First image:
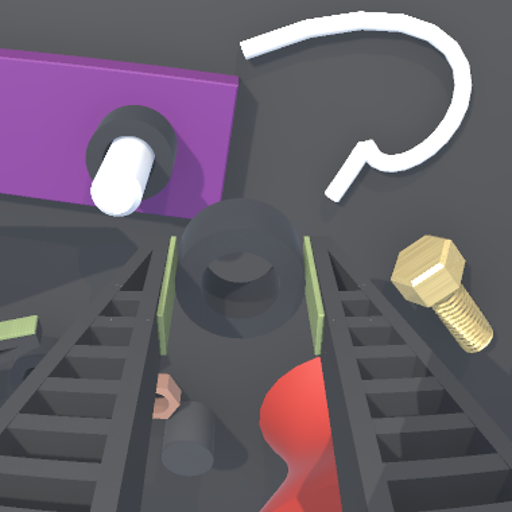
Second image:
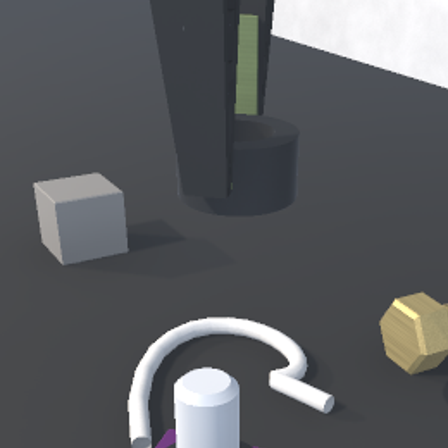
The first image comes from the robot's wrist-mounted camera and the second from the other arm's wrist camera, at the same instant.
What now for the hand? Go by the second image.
Move the grasped ring 8.1 mm to the left and 35.6 mm toward the viewer. Then guide it straight on.
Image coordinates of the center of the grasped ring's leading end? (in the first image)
(240, 251)
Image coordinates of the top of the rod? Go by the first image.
(115, 196)
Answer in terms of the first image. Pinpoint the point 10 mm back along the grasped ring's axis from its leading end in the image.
(240, 273)
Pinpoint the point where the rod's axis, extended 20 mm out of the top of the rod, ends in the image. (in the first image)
(102, 228)
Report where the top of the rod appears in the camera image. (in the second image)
(206, 380)
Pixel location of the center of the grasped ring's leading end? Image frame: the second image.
(237, 194)
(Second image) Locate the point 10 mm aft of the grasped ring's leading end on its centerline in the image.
(237, 154)
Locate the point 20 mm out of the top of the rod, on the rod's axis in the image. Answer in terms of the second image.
(204, 304)
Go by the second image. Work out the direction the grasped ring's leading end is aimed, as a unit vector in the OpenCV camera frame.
[-0.03, 0.82, 0.57]
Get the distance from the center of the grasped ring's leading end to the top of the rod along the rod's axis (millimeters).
32.1
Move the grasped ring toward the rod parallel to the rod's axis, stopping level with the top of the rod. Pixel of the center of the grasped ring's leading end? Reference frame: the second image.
(237, 309)
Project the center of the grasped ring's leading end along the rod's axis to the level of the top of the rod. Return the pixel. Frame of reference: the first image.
(239, 196)
